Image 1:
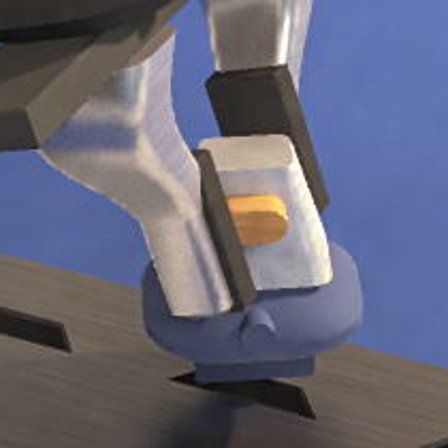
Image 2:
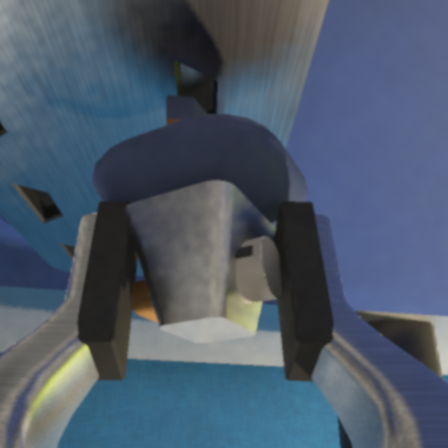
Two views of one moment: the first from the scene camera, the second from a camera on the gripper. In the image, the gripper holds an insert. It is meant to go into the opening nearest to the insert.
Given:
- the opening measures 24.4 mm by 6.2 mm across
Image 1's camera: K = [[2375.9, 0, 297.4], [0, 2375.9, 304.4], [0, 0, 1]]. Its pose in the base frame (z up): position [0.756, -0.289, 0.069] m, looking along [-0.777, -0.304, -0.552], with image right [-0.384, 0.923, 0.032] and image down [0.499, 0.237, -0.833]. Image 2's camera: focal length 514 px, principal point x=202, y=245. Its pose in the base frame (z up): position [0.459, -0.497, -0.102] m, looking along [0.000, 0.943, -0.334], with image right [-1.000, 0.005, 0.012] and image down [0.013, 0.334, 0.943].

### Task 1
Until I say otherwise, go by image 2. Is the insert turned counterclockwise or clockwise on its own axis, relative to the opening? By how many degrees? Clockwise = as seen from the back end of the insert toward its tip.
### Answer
Counterclockwise, 27°

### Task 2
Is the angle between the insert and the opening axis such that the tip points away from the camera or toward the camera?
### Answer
Away

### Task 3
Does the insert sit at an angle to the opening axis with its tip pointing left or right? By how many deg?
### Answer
Left, 1°

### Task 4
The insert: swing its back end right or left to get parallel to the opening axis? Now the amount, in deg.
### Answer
Left, 1°
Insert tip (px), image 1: x=254, y=373
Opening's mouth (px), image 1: x=249, y=387
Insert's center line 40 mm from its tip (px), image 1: x=246, y=158
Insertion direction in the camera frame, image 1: [-0.03, 0.83, 0.55]
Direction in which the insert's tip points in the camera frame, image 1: [0.02, 0.86, 0.52]
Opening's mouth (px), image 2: x=197, y=107
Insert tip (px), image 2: x=201, y=120
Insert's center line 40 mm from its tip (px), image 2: x=208, y=324
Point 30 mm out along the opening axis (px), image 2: x=199, y=255
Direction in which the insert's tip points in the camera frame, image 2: [-0.03, -0.92, 0.40]
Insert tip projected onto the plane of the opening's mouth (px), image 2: x=201, y=108
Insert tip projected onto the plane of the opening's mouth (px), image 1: x=254, y=386

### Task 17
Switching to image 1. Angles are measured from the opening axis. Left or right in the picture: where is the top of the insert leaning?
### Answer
Left

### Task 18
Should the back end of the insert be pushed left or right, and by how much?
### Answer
Right, 3°

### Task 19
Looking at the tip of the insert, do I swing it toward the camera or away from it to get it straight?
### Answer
Away

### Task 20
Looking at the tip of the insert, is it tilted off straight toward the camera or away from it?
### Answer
Toward
